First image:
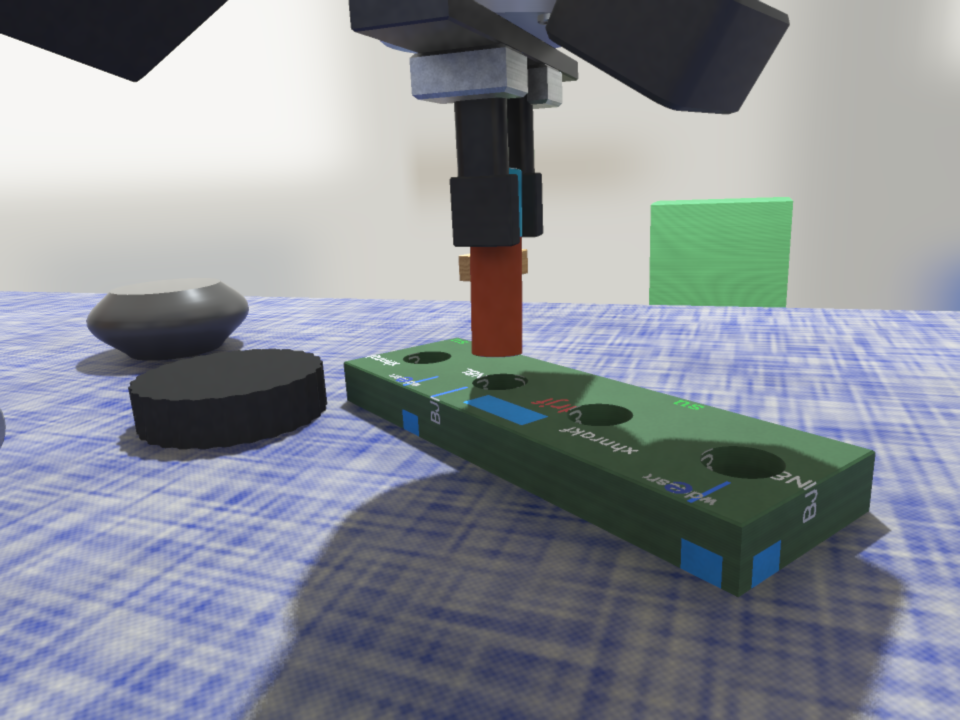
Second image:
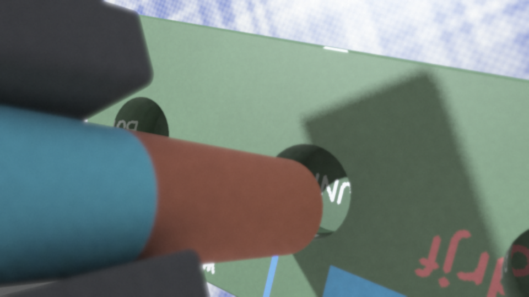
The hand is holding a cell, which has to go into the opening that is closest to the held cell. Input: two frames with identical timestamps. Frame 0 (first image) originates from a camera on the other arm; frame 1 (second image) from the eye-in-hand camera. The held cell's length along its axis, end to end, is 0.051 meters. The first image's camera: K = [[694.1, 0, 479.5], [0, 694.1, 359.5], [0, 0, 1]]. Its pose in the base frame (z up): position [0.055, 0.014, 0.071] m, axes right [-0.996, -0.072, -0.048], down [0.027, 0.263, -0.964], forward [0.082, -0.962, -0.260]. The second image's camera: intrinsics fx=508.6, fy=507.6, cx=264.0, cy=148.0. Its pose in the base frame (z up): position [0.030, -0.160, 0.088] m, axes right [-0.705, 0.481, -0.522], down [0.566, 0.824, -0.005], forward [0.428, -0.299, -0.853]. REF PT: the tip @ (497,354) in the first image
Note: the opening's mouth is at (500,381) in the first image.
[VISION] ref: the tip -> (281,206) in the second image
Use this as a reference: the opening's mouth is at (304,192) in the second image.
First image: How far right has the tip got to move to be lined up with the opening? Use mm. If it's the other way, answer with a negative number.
1

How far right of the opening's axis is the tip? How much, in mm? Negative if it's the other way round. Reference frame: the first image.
-1

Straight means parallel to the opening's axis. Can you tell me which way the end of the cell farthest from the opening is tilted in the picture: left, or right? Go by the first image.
Right

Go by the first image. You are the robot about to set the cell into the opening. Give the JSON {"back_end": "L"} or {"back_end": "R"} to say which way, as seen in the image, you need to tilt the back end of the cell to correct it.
{"back_end": "L"}

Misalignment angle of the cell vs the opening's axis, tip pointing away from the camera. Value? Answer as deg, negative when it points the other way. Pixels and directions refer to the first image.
-6.6

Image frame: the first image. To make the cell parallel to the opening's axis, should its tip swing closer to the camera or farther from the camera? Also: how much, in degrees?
Farther, 6.6°

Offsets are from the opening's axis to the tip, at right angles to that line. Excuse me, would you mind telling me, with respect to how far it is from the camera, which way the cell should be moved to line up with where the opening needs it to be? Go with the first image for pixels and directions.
Farther from the camera

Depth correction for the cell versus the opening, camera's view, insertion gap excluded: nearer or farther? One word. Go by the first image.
farther
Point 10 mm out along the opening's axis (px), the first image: (498,347)
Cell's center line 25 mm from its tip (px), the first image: (496,264)
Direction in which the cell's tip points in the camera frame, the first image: [0.02, 0.99, 0.15]
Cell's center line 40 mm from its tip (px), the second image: (30,197)
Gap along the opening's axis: 9 mm
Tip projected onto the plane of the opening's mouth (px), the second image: (307,201)
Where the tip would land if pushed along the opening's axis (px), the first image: (498,383)

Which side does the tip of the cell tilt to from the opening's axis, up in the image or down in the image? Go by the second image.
Down

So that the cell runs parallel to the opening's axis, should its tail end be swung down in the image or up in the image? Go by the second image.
Down

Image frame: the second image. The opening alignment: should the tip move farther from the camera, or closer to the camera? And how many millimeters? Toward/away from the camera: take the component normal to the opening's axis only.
0 mm
